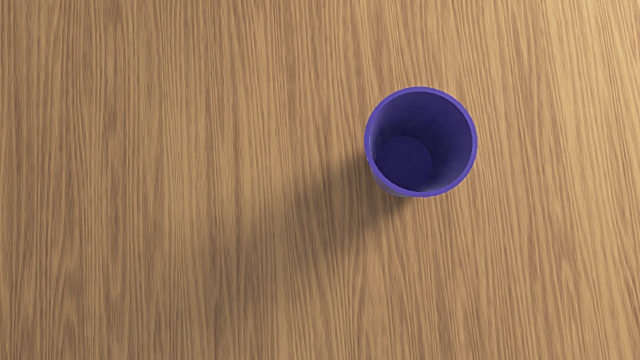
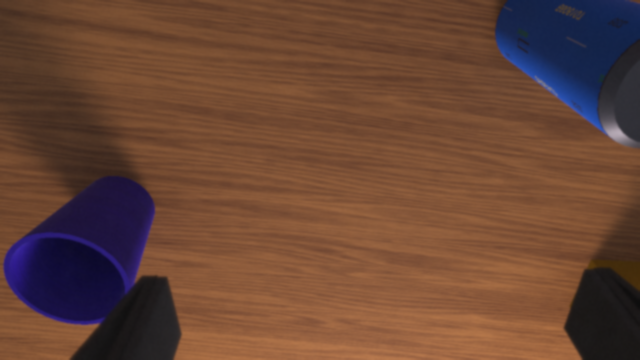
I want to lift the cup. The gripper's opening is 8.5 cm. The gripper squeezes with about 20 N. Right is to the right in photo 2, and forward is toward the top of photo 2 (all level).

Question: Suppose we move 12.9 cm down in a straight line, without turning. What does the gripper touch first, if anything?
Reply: Nothing
